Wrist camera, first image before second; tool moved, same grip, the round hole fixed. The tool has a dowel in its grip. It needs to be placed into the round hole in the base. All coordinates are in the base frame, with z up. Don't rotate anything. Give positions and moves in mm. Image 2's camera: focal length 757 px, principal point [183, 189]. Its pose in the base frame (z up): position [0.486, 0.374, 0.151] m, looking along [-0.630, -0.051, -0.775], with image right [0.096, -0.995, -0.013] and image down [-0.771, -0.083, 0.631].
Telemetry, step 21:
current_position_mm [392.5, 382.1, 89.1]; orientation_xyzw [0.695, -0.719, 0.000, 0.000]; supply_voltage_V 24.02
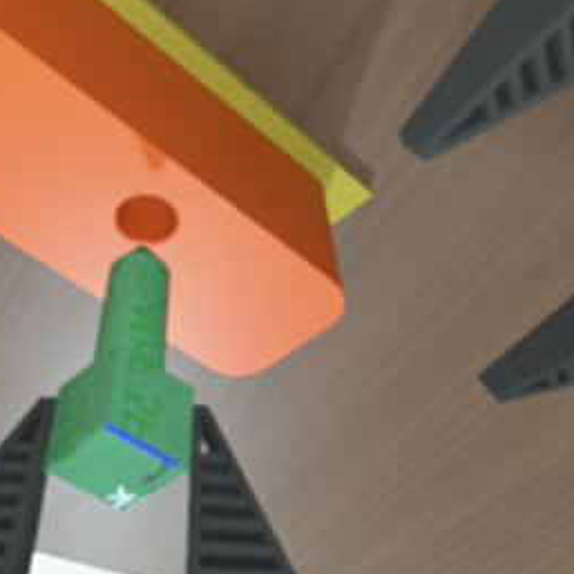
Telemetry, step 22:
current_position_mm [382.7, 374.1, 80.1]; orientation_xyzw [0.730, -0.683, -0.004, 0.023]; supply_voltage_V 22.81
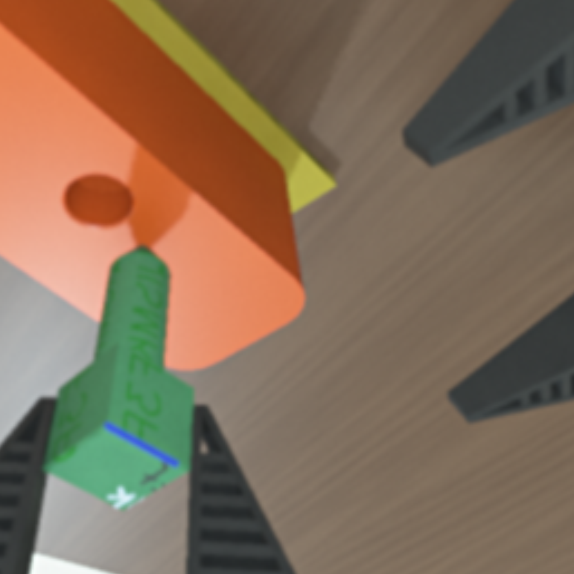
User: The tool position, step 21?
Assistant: [392.5, 382.1, 89.1]
